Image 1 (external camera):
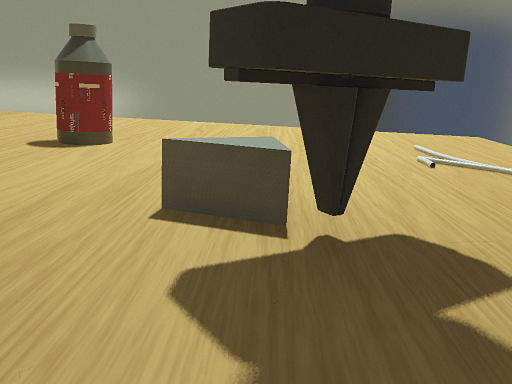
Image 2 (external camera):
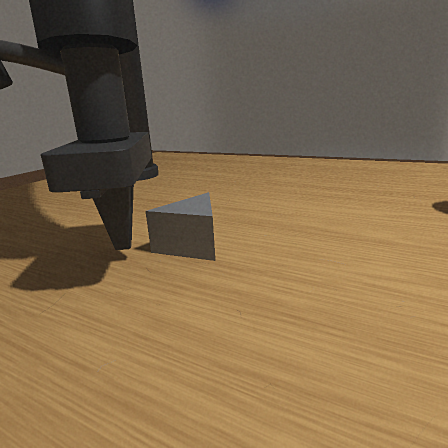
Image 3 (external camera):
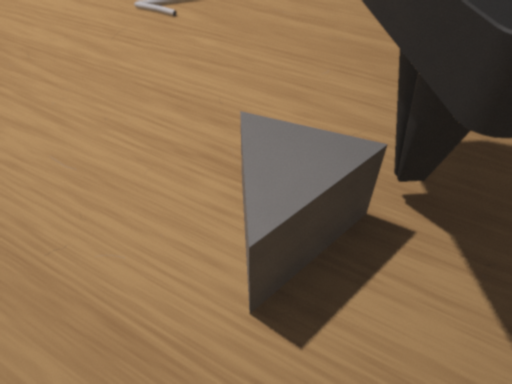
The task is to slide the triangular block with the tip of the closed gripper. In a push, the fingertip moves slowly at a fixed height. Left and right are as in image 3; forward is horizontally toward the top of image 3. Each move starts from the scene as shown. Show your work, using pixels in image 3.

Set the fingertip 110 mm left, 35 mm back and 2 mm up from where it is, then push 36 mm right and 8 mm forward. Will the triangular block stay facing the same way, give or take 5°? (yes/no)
Center of mass: (290, 196)
Path: (188, 224) to (267, 212)
Looking along the push, its line passes 1 mm right of the center of mass.
That leaves almost no lever to turn it.
Answer: yes

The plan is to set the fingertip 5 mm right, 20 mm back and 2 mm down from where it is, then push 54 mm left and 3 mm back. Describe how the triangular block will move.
Center of mass: (290, 196)
Path: (429, 207) to (319, 212)
The line of the push goes through the center of mass.
The fingertip meets that side 50° from head-on, so it slides along it, and the force ends up right of the center of mass.
That turns it counterclockwise.
Answer: It slides, and turns counterclockwise by about 10° (seen from above).

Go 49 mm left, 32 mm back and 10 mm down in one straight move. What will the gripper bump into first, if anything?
Path of the gripper's tip: (408, 177) to (320, 237)
Height above the table: 12 mm to 3 mm
After 13 mm, a finger hits the triangular block at (387, 144).
Answer: The triangular block

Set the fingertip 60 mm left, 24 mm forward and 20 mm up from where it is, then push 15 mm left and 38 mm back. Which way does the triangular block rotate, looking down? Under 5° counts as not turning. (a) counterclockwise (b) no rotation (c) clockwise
Center of mass: (290, 196)
Path: (293, 117) to (266, 164)
Looking along the push, its line passes 14 mm right of the center of mass.
Pushing on the right turns it counterclockwise.
Answer: a

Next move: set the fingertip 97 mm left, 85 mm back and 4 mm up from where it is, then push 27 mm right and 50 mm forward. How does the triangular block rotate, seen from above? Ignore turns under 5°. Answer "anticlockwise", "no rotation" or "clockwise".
Center of mass: (290, 196)
Path: (206, 328) to (277, 223)
The line of the push goes through the center of mass.
The fingertip meets that side 58° from head-on, so it slides along it, and the force ends up right of the center of mass.
That turns it counterclockwise.
Answer: anticlockwise

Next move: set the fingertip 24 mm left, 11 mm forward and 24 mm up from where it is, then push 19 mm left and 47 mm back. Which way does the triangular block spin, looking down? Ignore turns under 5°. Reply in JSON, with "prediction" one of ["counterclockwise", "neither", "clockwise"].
Center of mass: (290, 196)
Path: (368, 126) to (347, 192)
Looking along the push, its line passes 24 mm left of the center of mass.
Pushing on the left turns it clockwise.
Answer: {"prediction": "clockwise"}
